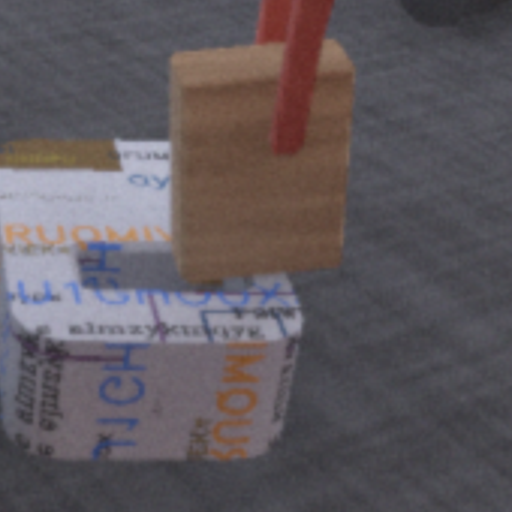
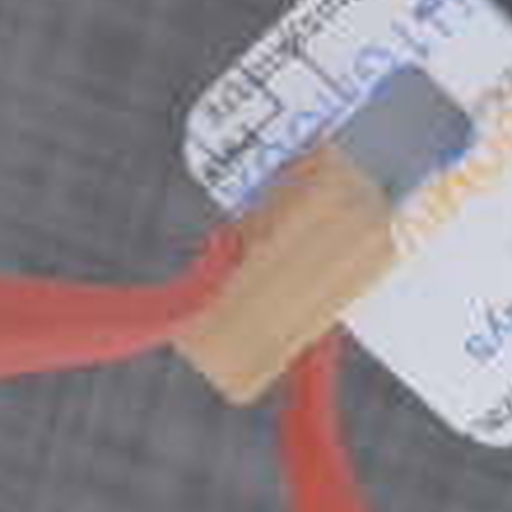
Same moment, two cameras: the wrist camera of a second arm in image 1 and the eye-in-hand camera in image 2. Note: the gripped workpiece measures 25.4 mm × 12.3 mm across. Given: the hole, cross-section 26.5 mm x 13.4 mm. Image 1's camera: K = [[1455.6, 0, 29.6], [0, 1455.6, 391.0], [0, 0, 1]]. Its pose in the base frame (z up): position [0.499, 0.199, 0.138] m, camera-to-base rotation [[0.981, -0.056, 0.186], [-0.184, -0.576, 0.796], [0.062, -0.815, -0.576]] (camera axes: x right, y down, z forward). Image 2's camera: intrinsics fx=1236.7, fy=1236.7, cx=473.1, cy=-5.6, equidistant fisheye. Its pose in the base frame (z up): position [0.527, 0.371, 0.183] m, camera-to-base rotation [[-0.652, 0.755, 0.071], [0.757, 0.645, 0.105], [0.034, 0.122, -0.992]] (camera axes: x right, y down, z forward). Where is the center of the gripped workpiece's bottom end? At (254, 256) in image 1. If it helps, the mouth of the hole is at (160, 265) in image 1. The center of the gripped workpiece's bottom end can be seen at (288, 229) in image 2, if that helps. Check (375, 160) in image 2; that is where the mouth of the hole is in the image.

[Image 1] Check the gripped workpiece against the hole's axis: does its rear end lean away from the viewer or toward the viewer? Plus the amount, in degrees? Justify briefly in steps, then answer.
If it were straight, the gripped workpiece would be seen about 61° from end-on
It's seen about 59° from end-on
Its rear end leans 61 - 59 = 2° toward the viewer, so its leading end points away from the viewer
Answer: Toward, 2°
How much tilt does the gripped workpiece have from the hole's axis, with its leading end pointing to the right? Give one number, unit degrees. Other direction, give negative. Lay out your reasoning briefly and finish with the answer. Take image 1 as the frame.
Leading end at (254, 256)
30 mm back along its center line: (260, 79)
If it were straight, that would be at (285, 79)
The difference has a component of 24.6 px to the left
At about 6.86 px/mm, that's 24.6 / 6.86 = 3.6 mm
Its rear end leans asin(3.6 / 30) = 7° that way, so its leading end points to the right
Answer: +7
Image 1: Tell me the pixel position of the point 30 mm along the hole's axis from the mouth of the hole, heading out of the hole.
(183, 90)
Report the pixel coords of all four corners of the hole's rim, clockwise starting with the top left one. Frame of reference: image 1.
(74, 243), (233, 245), (250, 288), (83, 286)
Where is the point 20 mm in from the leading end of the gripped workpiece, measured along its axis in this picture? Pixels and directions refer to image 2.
(284, 266)
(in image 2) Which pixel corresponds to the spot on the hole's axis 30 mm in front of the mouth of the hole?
(363, 228)
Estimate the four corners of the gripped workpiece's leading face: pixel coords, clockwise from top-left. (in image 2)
(190, 260), (323, 131), (388, 196), (255, 323)
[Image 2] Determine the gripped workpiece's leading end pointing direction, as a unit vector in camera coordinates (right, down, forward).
[-0.12, -0.04, 0.99]
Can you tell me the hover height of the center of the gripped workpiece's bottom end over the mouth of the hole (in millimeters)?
2.9 mm
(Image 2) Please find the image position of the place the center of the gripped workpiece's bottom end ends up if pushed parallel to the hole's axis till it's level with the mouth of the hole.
(290, 222)
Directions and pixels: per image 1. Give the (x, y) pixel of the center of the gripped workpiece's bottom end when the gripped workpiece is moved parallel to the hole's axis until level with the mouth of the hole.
(252, 271)
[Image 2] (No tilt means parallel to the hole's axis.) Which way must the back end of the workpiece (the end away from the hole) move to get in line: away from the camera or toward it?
Away from the camera
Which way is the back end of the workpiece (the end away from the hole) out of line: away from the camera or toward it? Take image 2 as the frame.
Toward it
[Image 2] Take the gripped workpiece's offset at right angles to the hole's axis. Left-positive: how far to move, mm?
-8.8 mm
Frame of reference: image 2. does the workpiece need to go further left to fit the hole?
no
